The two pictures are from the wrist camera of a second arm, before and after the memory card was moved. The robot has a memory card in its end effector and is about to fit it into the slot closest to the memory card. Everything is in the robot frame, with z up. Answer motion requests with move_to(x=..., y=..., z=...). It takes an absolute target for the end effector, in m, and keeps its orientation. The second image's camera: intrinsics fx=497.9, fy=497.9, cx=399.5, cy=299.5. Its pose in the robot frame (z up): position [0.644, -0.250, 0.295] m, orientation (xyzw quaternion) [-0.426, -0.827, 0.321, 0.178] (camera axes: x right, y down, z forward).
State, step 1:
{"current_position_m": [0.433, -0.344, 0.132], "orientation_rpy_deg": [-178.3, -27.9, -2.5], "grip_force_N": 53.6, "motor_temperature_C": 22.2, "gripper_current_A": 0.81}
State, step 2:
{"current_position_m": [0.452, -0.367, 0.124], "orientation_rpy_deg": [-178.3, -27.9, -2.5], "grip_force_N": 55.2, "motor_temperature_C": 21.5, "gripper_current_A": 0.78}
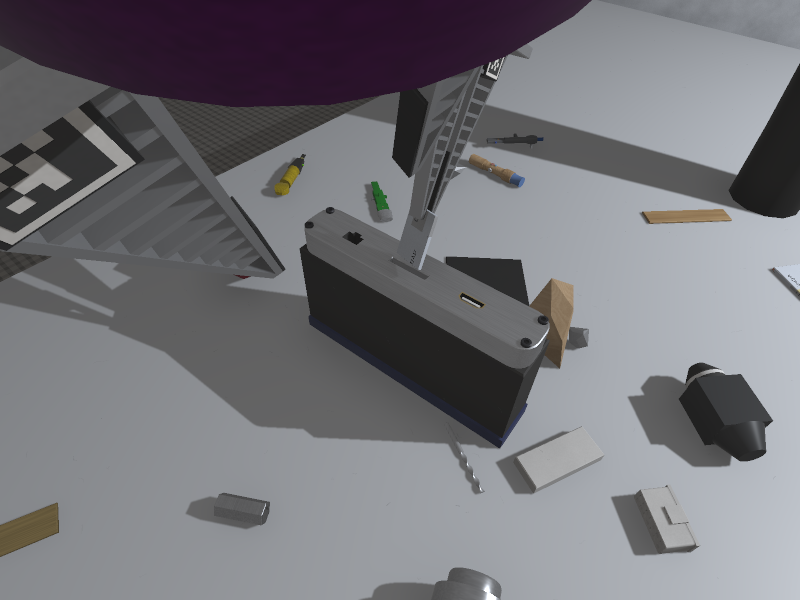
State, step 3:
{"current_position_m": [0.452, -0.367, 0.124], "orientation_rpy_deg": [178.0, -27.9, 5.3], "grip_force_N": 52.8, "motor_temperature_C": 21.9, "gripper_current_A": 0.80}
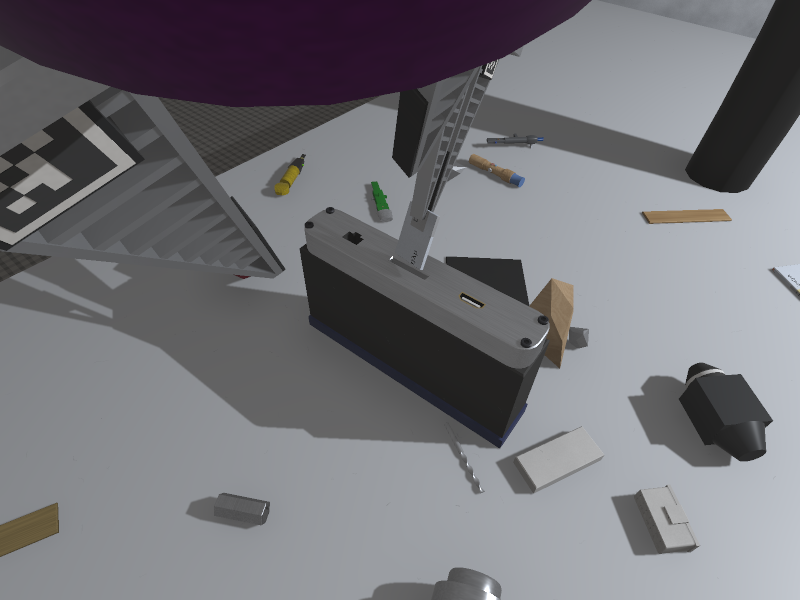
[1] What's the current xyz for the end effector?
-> [0.452, -0.367, 0.124]
